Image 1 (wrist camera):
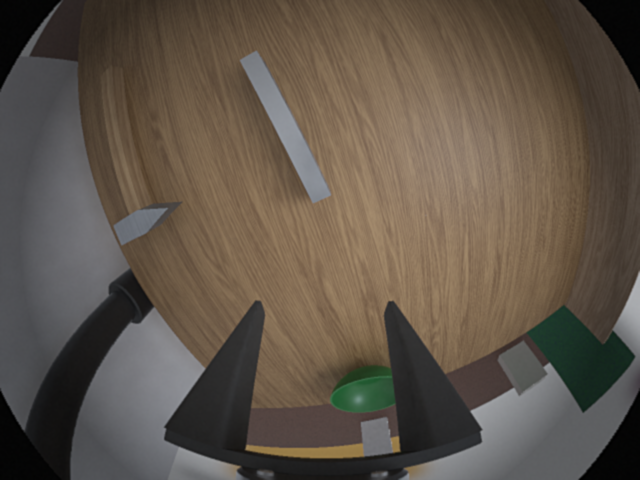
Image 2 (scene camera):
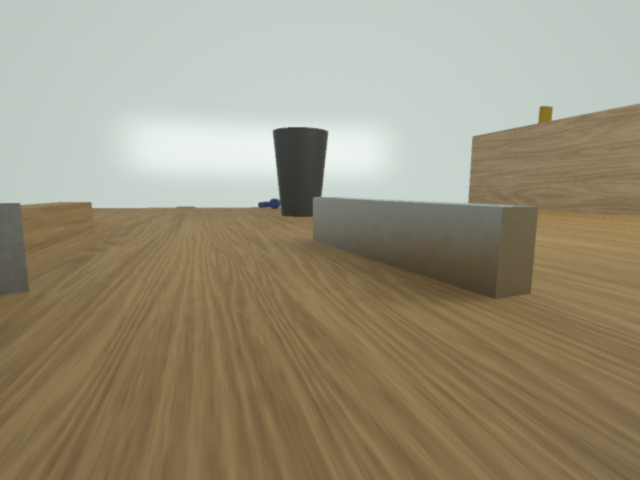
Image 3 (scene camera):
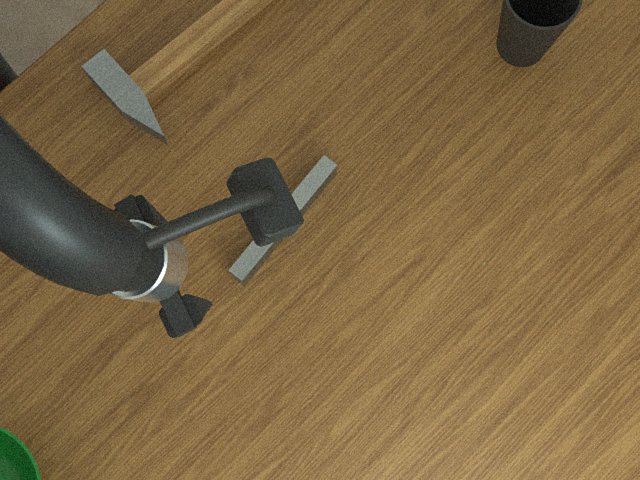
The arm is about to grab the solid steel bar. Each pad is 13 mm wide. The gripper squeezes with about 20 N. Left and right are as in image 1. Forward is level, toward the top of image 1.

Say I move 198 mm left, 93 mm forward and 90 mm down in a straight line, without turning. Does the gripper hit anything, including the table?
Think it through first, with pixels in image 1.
Path of the gripper's tip: (324, 308) to (134, 156)
Height above the table: 127 mm to 37 mm
Nothing is in the way.
Answer: No
